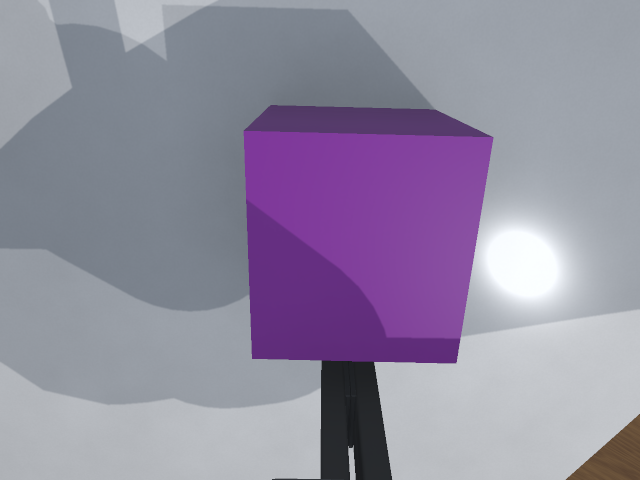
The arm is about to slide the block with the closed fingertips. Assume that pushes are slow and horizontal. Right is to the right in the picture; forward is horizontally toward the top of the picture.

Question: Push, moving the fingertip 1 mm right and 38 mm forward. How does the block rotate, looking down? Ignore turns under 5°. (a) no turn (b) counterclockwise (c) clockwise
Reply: a
